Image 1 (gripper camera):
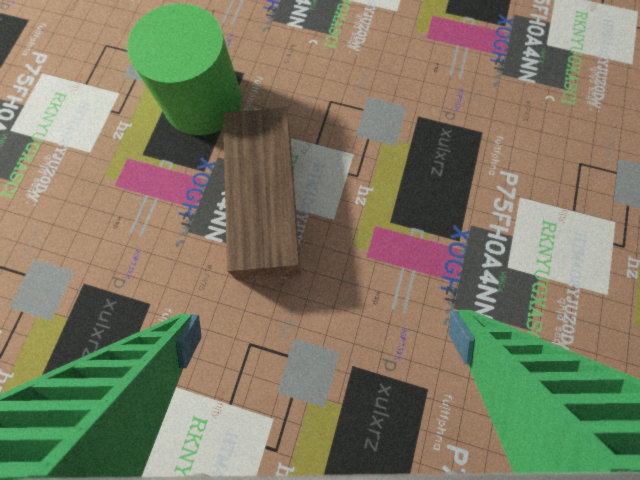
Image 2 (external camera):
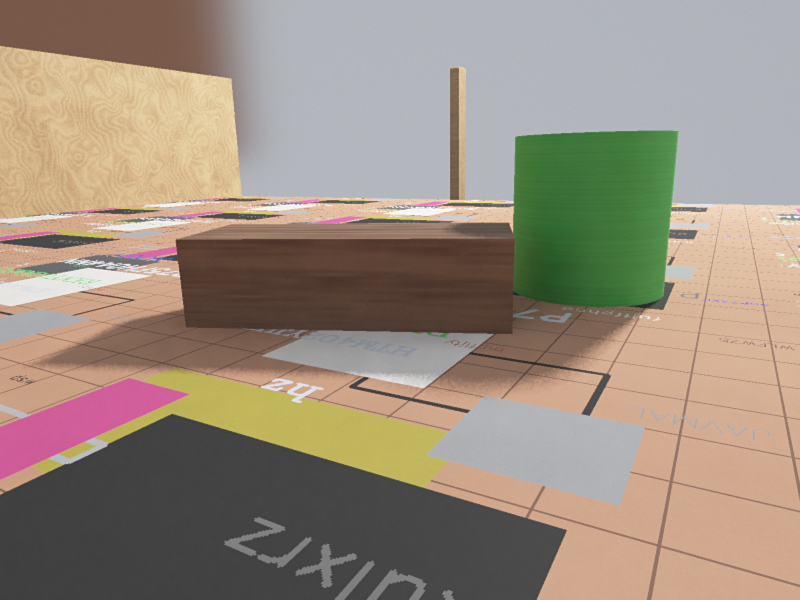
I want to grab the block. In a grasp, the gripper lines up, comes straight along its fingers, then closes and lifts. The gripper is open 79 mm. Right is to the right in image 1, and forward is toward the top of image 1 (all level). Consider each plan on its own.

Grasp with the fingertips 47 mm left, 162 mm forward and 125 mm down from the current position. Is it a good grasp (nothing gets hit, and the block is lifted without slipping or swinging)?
No.

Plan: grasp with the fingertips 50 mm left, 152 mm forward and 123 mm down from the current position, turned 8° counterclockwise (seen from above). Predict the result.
The fingers miss it, and close on air.

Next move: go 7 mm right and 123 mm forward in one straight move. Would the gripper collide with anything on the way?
No

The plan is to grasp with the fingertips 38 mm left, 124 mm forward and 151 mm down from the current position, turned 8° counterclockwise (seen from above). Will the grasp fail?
No.

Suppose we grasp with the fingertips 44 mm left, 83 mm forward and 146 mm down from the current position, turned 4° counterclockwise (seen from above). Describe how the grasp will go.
It's held firmly, and lifts cleanly.

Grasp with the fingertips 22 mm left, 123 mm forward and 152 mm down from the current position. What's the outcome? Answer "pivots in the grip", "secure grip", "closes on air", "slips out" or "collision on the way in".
collision on the way in

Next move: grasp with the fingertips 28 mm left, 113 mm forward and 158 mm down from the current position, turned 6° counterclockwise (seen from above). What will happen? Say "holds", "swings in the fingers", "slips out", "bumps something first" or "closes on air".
bumps something first

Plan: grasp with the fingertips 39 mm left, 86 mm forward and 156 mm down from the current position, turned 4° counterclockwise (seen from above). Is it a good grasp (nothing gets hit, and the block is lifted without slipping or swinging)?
Yes.

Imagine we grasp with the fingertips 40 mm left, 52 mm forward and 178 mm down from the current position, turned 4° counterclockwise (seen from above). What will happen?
A finger hits the table on the way in.
